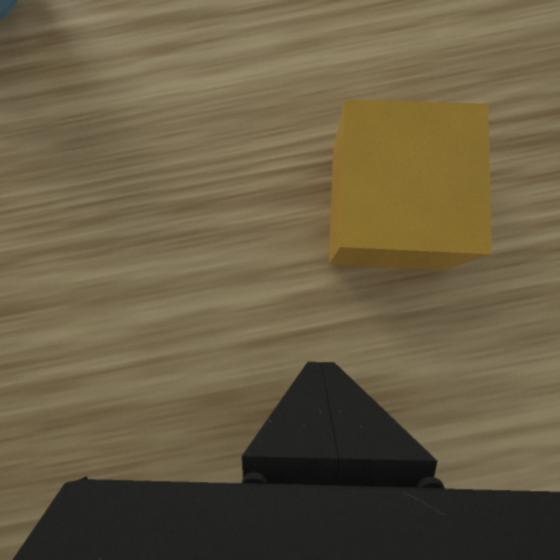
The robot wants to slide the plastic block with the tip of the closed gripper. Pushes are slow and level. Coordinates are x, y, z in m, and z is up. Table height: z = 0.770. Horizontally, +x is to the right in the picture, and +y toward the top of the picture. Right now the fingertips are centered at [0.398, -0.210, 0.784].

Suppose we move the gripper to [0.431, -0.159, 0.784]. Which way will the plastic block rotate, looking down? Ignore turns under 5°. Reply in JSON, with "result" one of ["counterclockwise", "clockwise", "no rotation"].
{"result": "counterclockwise"}

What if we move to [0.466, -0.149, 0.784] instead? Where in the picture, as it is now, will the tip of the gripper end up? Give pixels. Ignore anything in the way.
[508, 203]

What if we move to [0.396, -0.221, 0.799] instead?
[320, 425]
